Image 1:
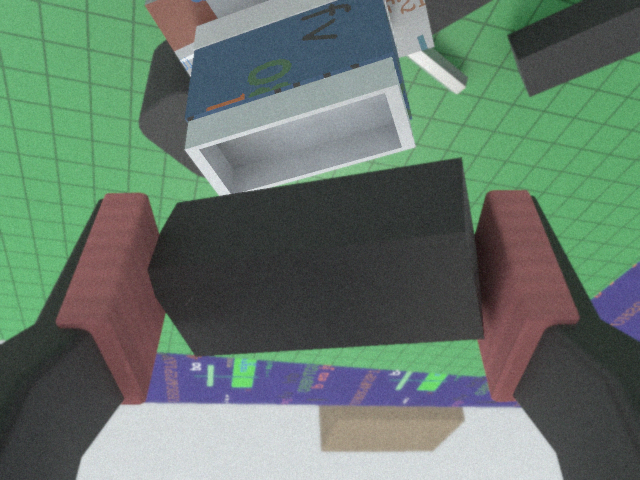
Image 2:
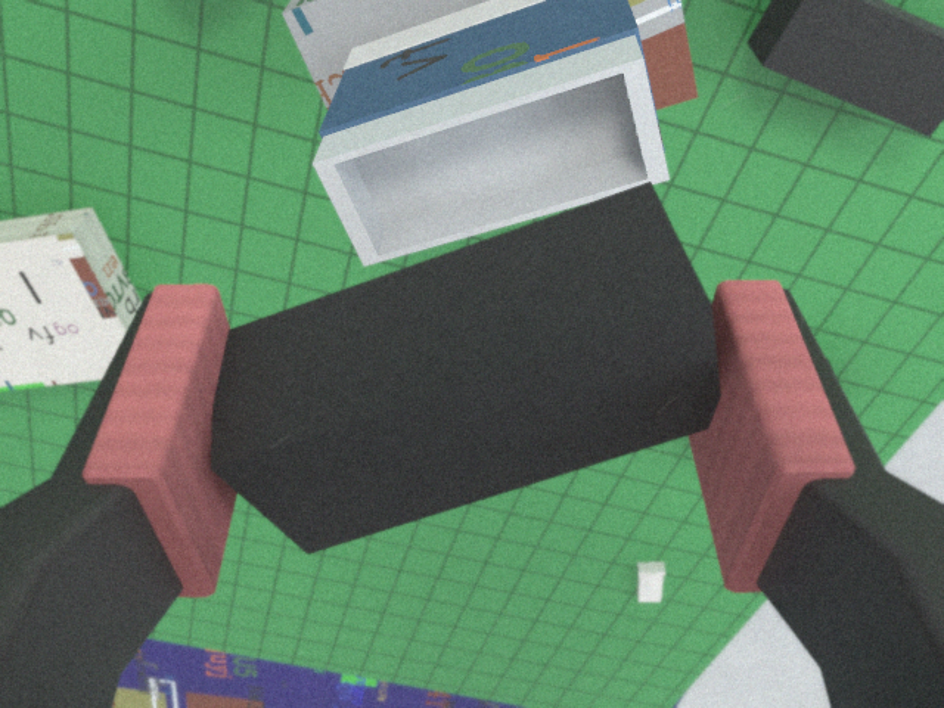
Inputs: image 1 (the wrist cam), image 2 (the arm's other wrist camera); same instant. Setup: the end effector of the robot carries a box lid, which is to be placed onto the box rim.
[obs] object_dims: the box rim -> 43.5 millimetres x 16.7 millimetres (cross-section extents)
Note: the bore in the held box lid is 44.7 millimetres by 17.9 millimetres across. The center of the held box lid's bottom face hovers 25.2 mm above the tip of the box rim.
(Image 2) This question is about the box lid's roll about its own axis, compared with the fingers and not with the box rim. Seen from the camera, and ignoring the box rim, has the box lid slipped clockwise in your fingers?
No

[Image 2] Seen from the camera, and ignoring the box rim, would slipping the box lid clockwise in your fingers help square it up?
Yes

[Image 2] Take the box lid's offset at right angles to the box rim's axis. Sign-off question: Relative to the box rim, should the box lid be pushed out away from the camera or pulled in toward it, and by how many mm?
In toward the camera, 5.5 mm

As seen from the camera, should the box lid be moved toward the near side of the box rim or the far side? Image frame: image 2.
near

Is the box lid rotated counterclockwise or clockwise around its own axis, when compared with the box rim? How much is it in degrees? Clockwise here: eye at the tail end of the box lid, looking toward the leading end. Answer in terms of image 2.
1.4° clockwise

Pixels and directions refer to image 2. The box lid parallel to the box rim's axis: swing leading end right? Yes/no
Yes

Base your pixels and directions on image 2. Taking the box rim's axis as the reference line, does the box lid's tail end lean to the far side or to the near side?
Far side

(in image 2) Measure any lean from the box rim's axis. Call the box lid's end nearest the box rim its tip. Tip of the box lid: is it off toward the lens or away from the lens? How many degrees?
Toward the lens, 10.9°
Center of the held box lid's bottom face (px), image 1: (326, 229)
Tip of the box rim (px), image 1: (301, 148)
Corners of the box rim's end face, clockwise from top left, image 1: (184, 149), (397, 84), (415, 147), (222, 200)
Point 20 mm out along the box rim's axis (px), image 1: (305, 225)
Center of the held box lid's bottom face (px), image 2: (455, 318)
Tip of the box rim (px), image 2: (490, 171)
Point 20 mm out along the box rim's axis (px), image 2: (487, 253)
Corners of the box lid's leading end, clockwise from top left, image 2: (214, 332), (649, 179), (670, 306), (300, 429)
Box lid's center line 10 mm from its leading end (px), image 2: (470, 389)
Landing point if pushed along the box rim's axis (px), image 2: (464, 207)
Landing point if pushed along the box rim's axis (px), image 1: (318, 127)
